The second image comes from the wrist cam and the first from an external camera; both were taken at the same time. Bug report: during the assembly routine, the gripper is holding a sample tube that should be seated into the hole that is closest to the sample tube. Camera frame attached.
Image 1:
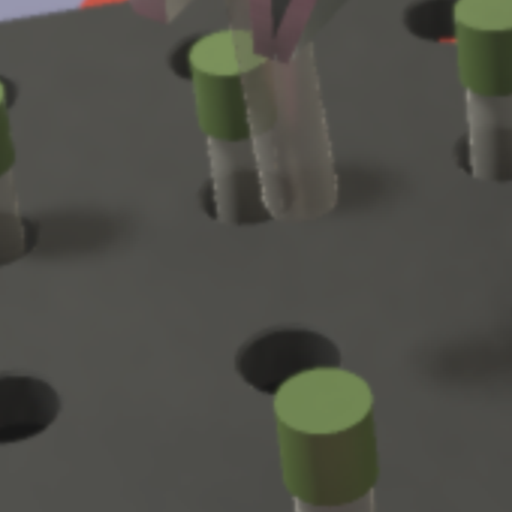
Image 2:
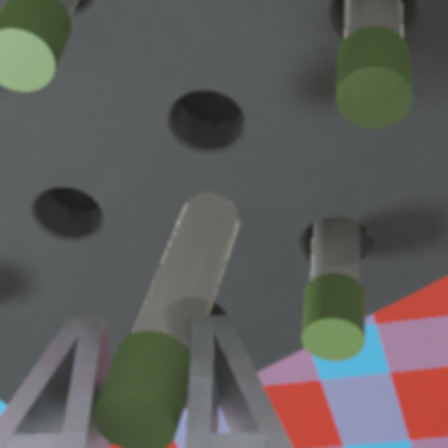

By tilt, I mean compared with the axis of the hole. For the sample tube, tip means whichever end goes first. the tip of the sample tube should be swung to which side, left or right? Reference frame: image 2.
left

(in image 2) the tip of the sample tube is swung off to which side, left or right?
right

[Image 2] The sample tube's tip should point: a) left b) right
a

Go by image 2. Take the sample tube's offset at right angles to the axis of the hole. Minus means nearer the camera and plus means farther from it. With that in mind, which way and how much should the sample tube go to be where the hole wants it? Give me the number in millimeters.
+2 mm

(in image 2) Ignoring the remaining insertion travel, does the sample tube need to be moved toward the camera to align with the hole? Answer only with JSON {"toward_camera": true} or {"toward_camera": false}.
{"toward_camera": false}

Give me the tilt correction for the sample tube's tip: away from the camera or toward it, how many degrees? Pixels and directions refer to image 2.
Toward the camera, 2°

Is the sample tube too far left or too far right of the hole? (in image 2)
right

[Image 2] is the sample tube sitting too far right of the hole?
yes

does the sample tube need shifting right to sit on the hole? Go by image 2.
no
